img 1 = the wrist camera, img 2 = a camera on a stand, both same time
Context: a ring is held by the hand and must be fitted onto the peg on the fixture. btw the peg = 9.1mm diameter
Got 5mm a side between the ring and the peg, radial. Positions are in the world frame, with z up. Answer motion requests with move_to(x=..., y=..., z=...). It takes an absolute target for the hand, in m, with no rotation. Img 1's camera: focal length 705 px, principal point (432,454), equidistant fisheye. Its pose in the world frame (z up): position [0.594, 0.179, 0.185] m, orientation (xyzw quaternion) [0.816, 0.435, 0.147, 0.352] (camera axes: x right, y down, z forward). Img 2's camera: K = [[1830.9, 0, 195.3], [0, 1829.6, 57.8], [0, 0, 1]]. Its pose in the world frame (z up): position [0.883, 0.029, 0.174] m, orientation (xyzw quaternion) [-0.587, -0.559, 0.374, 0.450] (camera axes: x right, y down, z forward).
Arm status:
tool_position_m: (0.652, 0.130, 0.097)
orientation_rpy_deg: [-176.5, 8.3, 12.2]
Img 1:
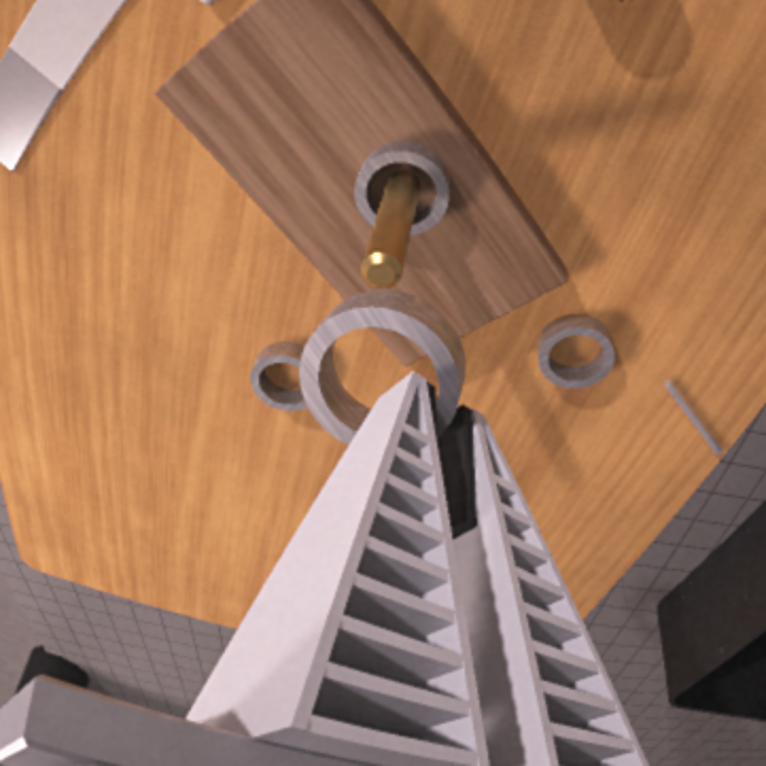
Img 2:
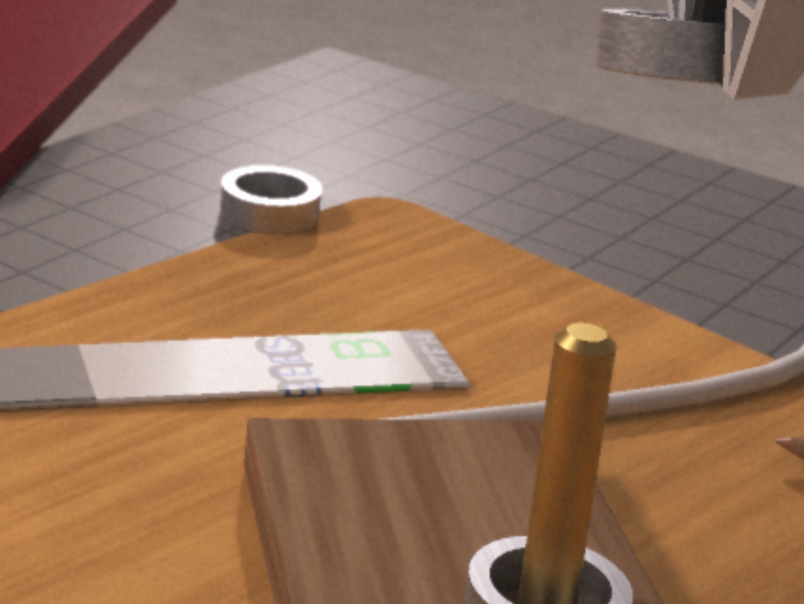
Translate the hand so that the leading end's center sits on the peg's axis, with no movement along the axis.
move_to(x=0.654, y=0.120, z=0.097)
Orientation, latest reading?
[-176.5, 8.3, 12.2]
